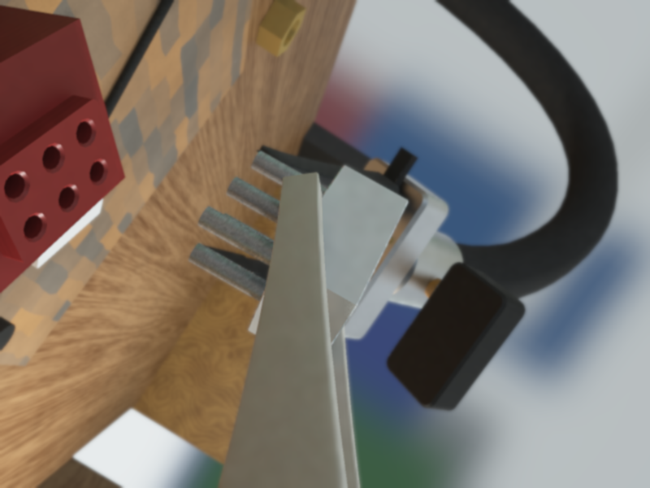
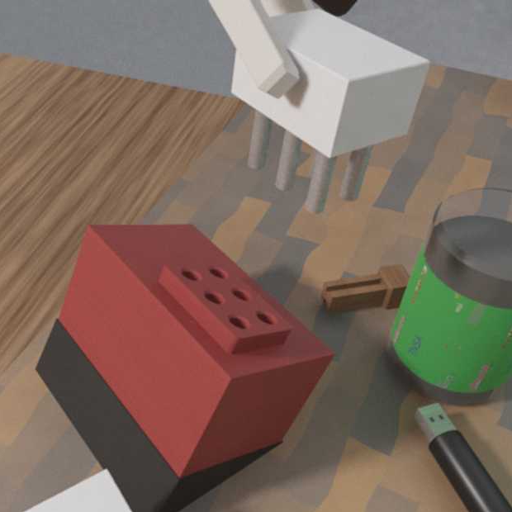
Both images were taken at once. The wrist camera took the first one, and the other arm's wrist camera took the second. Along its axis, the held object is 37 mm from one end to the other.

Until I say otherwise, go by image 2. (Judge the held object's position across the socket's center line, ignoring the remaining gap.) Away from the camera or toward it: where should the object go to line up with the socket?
Away from it

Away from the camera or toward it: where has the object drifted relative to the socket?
Toward it

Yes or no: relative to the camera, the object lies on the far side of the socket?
No

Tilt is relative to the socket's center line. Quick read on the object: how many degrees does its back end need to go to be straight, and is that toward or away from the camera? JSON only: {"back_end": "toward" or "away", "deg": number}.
{"back_end": "away", "deg": 15}

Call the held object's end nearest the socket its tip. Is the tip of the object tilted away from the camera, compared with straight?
Yes

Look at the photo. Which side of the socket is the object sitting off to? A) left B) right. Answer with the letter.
B

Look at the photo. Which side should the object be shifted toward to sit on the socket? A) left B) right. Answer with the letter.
A

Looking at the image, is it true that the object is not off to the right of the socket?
No

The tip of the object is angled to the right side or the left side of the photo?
It is angled to the right side.

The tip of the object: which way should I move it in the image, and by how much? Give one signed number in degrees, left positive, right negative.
13°

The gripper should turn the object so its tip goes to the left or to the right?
So the tip goes to the left.

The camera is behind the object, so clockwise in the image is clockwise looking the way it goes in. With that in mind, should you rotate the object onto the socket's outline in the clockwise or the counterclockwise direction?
Rotate it in the counterclockwise direction.

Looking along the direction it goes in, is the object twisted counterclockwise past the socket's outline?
No.
